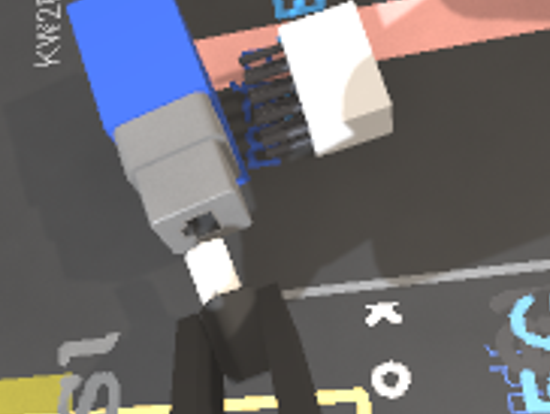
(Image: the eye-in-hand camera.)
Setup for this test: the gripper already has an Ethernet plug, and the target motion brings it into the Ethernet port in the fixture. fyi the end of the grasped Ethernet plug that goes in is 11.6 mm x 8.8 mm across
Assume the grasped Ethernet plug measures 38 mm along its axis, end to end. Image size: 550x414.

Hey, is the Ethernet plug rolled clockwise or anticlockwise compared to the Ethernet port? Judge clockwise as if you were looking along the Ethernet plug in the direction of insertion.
clockwise

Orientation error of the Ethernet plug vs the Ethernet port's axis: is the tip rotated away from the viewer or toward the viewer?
toward

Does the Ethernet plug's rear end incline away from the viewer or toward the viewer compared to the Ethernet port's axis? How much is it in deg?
10 degrees away

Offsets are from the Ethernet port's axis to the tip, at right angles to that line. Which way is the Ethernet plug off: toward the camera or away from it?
Away from the camera, 5.1 mm.

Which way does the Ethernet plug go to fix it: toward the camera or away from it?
Toward the camera, 5.1 mm.

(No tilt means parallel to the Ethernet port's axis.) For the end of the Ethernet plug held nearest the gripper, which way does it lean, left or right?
right
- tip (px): [205, 247]
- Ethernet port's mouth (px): [203, 225]
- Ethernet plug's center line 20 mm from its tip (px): [231, 315]
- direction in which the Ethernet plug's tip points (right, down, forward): [-0.35, -0.91, 0.19]
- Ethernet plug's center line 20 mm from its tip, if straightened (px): [228, 313]
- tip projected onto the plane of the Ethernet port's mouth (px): [200, 234]
